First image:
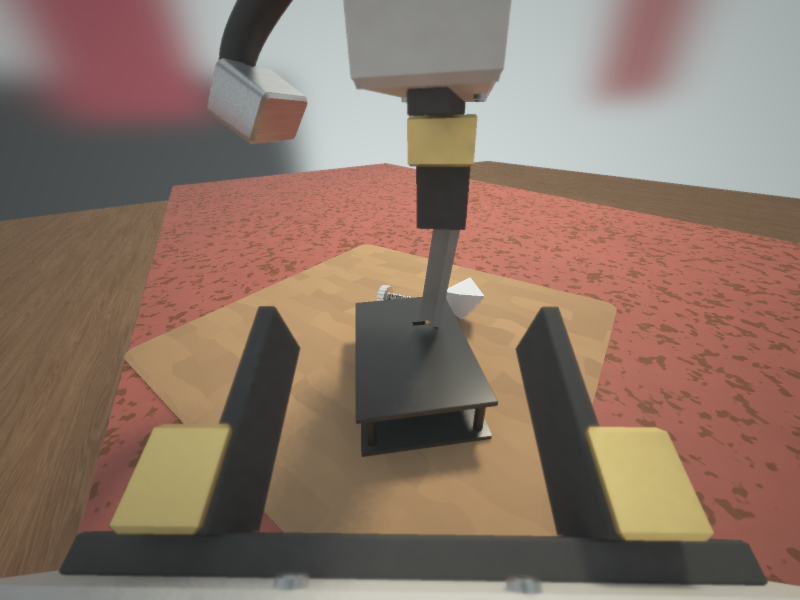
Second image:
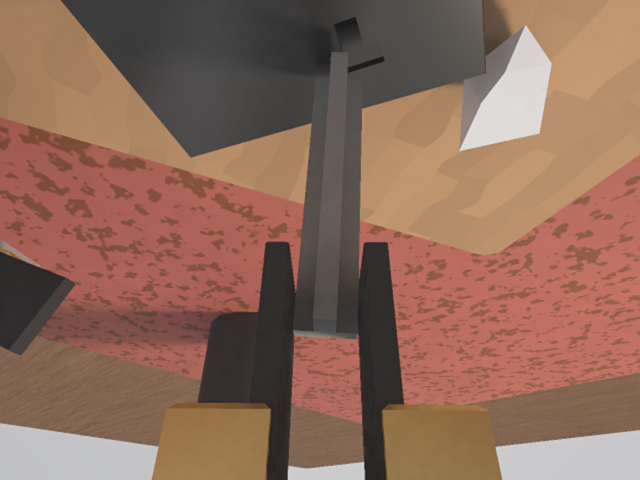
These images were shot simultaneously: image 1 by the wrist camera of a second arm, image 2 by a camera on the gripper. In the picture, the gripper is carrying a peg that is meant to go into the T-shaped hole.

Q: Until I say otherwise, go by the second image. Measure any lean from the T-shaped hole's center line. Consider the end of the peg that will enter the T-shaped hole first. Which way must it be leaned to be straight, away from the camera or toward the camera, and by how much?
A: Away from the camera, 8°

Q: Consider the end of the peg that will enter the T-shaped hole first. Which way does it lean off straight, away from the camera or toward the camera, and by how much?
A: Toward the camera, 8°

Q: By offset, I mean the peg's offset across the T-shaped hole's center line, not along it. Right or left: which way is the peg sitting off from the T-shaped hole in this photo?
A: left

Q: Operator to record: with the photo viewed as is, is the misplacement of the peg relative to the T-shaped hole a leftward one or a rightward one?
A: Leftward

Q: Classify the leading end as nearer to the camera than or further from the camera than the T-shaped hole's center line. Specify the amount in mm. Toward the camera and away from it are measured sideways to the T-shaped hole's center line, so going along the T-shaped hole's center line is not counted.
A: 3.5 mm further

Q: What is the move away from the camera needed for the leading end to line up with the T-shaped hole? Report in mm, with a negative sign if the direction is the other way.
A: -3.5

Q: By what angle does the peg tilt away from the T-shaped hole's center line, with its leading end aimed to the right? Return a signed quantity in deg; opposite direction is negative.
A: +4

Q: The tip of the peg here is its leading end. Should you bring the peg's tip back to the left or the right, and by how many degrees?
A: The left, 4°

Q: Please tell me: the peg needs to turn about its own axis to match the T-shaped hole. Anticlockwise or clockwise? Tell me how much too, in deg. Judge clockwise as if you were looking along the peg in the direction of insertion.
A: 19° anticlockwise

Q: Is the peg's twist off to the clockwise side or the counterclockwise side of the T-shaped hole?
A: clockwise

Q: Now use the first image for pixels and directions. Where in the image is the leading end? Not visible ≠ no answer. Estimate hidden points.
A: (430, 318)

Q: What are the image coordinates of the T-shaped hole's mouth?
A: (424, 323)

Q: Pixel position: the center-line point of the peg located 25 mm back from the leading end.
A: (436, 284)

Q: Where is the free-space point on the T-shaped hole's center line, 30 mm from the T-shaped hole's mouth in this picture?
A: (424, 281)

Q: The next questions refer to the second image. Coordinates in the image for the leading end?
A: (339, 72)

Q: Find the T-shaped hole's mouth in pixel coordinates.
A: (352, 46)

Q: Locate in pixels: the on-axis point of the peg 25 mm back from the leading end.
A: (335, 143)

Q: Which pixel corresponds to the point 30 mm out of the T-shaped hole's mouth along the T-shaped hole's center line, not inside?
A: (356, 116)

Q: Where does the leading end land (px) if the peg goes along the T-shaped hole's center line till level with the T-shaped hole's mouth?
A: (338, 59)

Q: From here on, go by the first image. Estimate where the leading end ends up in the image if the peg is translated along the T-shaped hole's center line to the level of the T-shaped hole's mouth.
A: (429, 327)
